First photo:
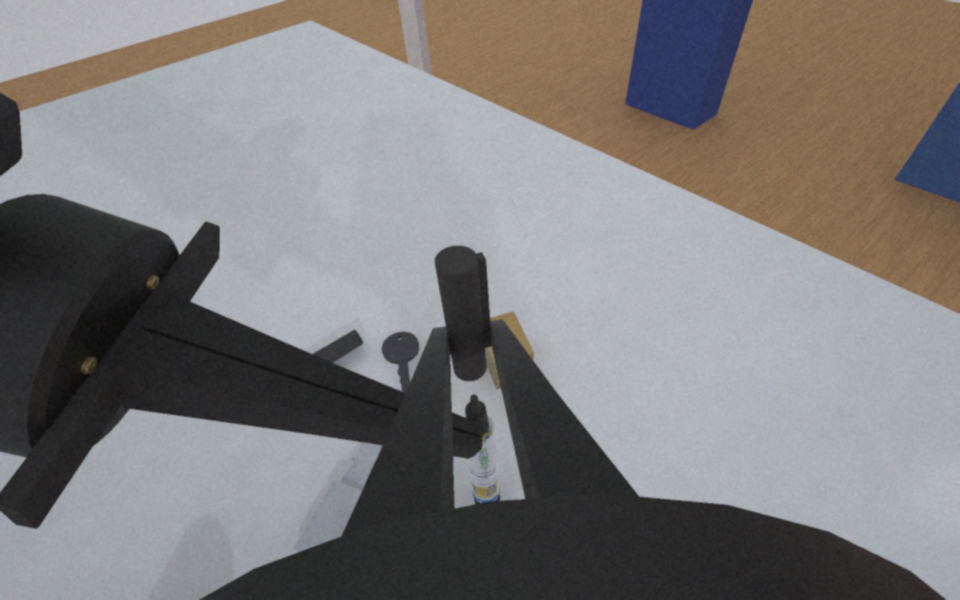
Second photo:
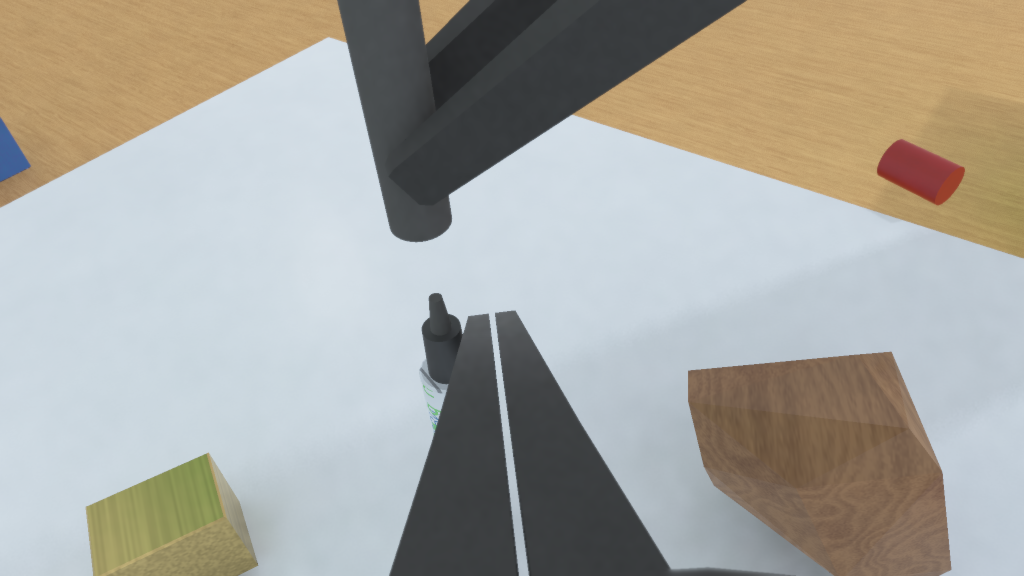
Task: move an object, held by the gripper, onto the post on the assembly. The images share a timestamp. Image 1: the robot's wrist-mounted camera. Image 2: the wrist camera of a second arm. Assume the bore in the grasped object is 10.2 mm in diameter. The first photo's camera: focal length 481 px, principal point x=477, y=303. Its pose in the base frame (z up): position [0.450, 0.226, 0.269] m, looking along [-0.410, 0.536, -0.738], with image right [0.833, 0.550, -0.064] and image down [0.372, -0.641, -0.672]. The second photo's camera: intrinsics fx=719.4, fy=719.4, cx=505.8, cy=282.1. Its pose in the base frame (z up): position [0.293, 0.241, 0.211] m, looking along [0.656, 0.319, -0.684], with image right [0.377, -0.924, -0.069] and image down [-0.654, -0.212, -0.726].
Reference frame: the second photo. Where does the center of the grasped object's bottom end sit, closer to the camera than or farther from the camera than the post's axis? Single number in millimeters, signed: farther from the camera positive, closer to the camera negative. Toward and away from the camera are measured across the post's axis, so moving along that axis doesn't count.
0.0
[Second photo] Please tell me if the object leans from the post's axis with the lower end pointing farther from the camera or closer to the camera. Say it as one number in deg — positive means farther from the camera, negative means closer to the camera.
0
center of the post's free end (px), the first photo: x=473, y=397
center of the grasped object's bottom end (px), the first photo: x=470, y=367
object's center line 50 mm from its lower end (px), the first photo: x=456, y=266
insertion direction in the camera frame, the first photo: [0.06, 0.67, 0.74]
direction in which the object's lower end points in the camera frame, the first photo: [0.06, 0.67, 0.74]
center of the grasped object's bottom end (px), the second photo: x=421, y=222
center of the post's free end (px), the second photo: x=435, y=297
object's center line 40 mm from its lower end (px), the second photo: x=382, y=19
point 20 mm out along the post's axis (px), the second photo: x=421, y=223
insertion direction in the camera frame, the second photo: [0.07, 0.73, 0.68]
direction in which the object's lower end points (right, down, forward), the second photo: [0.07, 0.73, 0.68]
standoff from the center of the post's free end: 20.1 mm
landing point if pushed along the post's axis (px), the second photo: x=435, y=297
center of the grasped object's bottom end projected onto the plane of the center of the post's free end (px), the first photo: x=473, y=397
